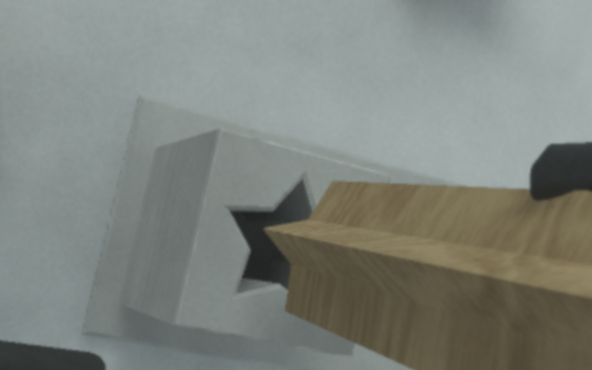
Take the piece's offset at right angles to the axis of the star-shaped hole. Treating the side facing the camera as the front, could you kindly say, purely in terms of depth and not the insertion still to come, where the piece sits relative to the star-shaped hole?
Behind it
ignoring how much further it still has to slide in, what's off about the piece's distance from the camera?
it's too far
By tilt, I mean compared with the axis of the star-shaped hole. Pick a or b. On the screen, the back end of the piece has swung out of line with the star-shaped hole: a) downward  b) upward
a
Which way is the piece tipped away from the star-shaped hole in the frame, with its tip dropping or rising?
rising
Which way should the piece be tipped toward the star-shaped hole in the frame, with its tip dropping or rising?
dropping
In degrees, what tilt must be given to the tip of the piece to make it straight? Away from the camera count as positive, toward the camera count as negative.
-2°
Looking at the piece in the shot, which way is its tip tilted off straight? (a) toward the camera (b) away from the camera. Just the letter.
b
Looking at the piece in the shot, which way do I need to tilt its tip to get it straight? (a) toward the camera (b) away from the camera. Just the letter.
a
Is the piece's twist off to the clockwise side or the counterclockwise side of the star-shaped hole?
counterclockwise
